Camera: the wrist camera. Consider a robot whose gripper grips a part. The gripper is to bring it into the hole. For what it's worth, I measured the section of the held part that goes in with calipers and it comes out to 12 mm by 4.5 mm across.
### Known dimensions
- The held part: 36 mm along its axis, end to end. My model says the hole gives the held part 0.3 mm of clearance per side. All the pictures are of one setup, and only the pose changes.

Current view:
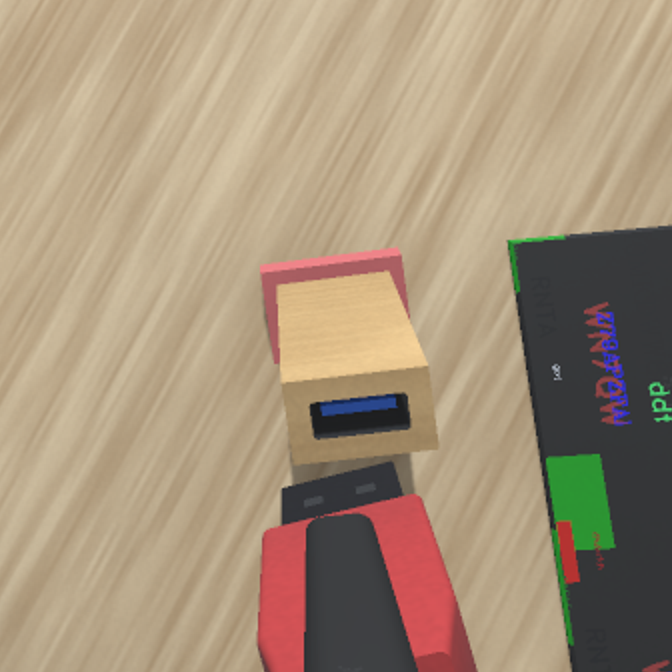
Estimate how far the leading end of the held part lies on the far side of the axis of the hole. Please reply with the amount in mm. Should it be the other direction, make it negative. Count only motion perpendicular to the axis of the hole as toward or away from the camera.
-4
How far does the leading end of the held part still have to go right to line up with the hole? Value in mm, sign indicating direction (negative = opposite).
4
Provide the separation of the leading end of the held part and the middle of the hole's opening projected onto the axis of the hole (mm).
24 mm

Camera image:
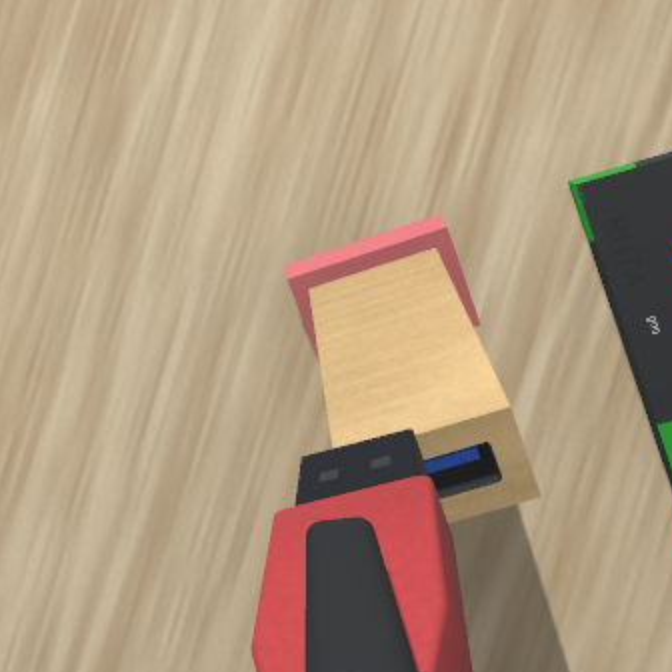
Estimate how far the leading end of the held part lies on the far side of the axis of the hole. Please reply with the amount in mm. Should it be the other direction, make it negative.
-4
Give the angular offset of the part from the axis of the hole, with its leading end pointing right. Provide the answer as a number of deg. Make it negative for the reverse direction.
5
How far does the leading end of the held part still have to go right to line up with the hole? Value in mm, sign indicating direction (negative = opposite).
7
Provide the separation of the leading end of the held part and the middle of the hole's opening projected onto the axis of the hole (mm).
1 mm

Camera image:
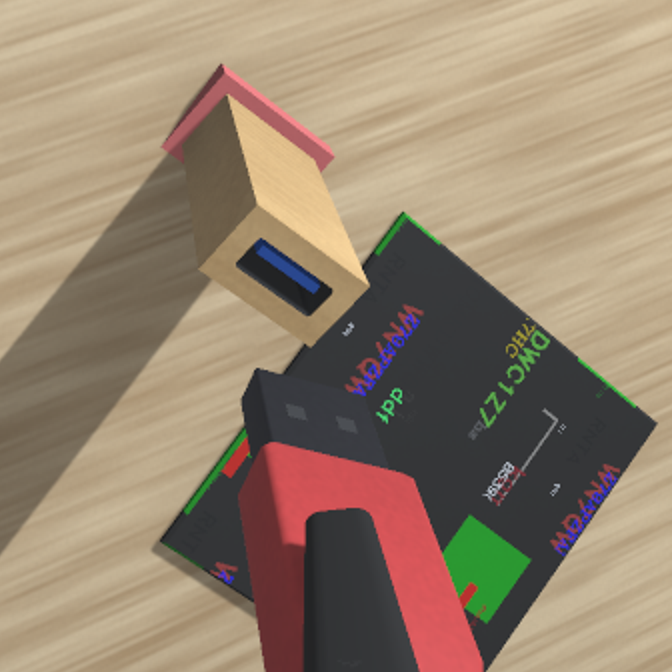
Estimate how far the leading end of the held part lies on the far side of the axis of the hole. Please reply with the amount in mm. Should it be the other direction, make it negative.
-1
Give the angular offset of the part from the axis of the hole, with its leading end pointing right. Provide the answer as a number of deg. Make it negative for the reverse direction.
0
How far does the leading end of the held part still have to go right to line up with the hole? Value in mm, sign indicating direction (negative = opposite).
2
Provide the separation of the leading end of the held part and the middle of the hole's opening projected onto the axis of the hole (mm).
24 mm

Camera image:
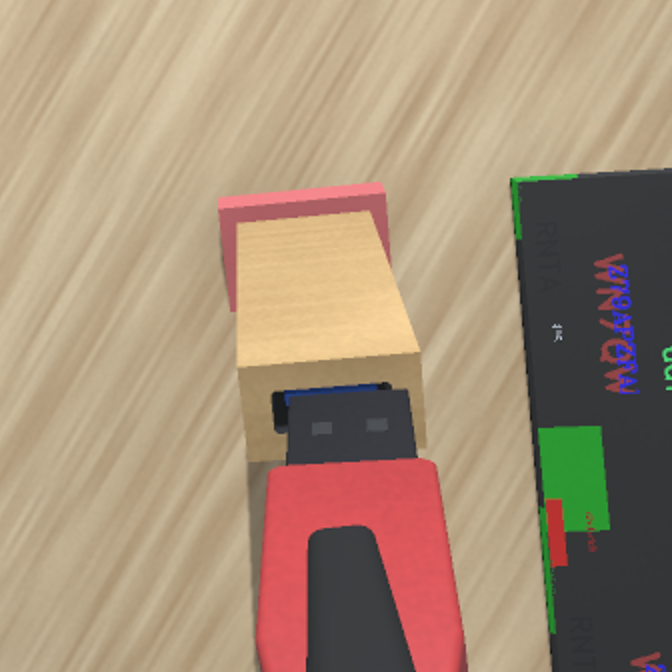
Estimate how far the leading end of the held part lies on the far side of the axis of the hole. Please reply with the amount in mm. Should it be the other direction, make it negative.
-1
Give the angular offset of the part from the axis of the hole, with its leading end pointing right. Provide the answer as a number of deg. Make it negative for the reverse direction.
5
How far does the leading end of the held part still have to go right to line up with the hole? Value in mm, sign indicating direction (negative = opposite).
-2
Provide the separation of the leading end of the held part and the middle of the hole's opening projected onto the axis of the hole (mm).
2 mm
